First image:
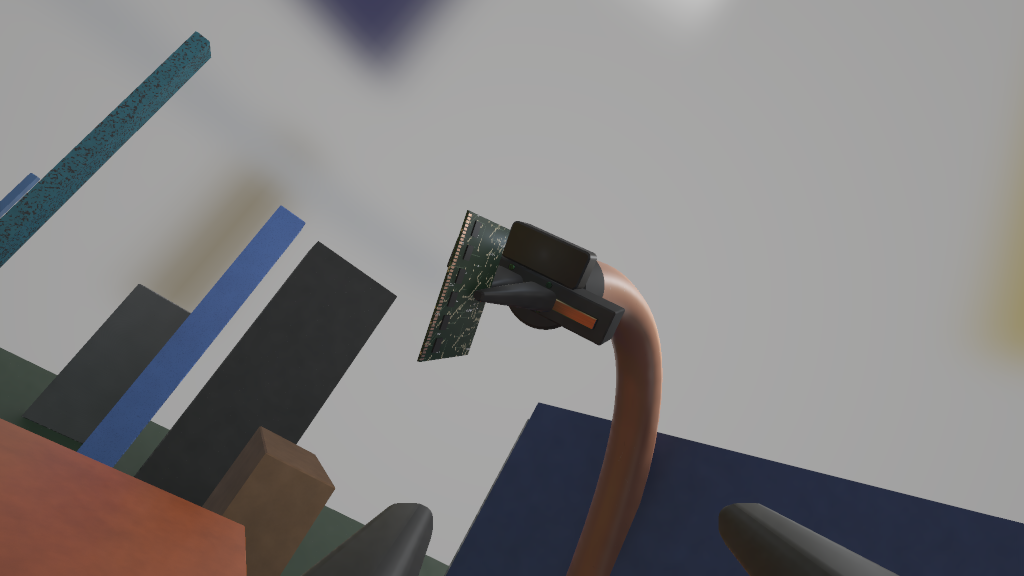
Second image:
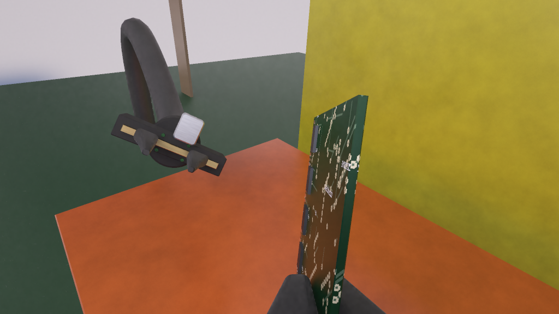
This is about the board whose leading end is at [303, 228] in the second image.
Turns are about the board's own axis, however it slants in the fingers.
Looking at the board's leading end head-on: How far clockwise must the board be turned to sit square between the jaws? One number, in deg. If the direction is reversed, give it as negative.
6.2
